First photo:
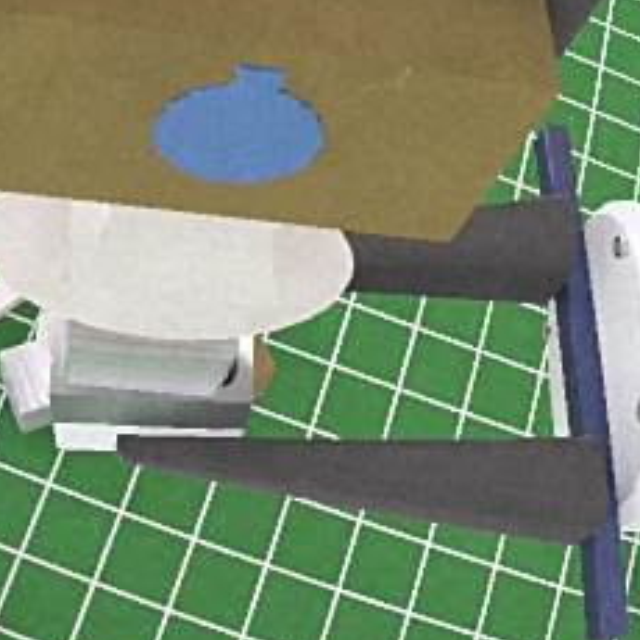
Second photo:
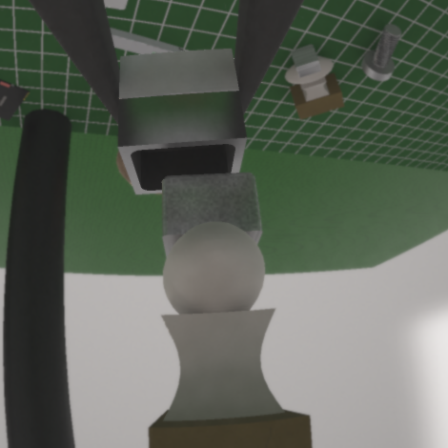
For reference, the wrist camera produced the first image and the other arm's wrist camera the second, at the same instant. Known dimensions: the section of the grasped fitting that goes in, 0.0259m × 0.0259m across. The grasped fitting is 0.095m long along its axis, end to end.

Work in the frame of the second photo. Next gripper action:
Tilt the grasped fitting's back end 6° away from the camera, pivoting on its leading end. Move the grasped fitting 6.3 mm left and 2.2 mm towards the camera. Then push it straight in.
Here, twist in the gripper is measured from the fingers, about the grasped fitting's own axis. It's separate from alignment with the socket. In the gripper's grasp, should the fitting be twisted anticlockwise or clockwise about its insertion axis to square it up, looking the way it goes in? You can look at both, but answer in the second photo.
Anticlockwise
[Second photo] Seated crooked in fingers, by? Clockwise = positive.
+3°
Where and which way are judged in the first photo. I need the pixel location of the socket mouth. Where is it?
(154, 304)
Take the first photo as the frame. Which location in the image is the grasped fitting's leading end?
(142, 320)
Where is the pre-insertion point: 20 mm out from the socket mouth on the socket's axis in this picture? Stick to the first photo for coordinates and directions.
(158, 254)
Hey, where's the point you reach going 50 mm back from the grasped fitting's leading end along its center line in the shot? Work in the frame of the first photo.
(192, 163)
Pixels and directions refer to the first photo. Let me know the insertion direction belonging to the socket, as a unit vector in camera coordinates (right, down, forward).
[-0.11, 0.47, 0.88]
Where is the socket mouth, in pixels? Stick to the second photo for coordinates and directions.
(184, 169)
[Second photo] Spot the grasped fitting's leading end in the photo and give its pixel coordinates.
(207, 194)
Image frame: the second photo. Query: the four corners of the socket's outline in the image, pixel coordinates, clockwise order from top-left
(128, 150), (236, 143), (228, 185), (142, 191)
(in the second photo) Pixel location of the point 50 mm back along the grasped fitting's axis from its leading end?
(217, 364)
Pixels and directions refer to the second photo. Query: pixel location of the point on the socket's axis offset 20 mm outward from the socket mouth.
(188, 233)
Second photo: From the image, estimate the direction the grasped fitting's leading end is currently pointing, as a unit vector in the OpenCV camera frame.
[-0.03, -0.85, 0.53]
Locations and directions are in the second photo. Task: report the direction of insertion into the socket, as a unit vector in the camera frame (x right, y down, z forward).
[-0.06, -0.89, 0.44]
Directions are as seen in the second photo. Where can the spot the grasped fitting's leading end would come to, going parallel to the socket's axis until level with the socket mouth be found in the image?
(205, 171)
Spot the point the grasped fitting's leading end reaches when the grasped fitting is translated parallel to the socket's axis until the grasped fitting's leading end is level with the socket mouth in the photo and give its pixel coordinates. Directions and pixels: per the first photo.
(141, 338)
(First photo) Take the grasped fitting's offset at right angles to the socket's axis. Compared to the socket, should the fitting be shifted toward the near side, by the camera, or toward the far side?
Toward the far side, 6.4 mm.
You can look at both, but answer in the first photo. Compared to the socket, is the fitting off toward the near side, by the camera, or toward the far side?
Toward the near side, 6.4 mm.
